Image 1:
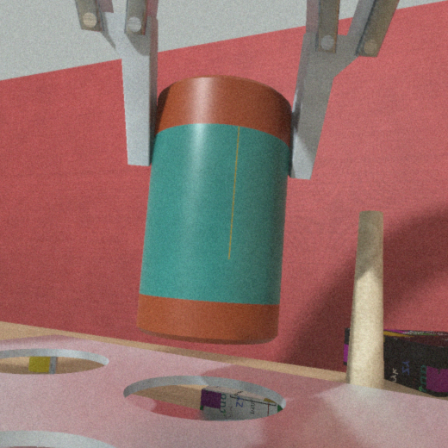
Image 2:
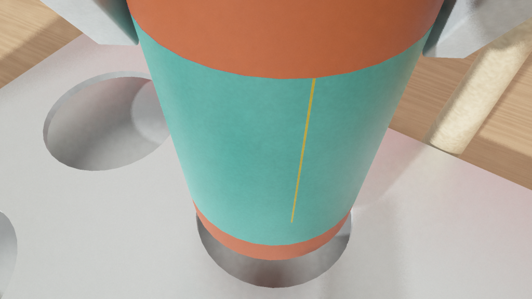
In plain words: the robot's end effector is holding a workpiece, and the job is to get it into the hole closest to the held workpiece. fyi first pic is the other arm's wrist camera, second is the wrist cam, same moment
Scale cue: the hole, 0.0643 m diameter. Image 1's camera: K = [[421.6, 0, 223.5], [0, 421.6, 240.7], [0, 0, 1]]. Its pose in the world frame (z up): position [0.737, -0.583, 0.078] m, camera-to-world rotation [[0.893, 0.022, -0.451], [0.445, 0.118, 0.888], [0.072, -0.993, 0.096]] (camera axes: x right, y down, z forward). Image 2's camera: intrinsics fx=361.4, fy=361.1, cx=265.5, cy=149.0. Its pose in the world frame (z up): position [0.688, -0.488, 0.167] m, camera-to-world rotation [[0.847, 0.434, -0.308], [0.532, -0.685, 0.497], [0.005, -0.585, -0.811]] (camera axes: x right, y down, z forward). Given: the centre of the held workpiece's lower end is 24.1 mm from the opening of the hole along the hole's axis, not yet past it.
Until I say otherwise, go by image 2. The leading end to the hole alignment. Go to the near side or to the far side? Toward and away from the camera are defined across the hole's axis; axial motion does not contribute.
Far side
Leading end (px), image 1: (206, 333)
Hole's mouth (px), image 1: (205, 394)
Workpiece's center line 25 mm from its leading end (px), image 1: (211, 271)
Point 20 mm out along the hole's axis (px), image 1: (209, 343)
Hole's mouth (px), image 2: (274, 207)
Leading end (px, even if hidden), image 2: (272, 183)
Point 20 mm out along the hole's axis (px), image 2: (276, 182)
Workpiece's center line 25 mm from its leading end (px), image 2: (274, 140)
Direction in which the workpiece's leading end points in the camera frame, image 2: [-0.01, 0.58, 0.81]
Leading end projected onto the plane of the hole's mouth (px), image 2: (271, 213)
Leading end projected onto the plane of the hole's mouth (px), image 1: (202, 396)
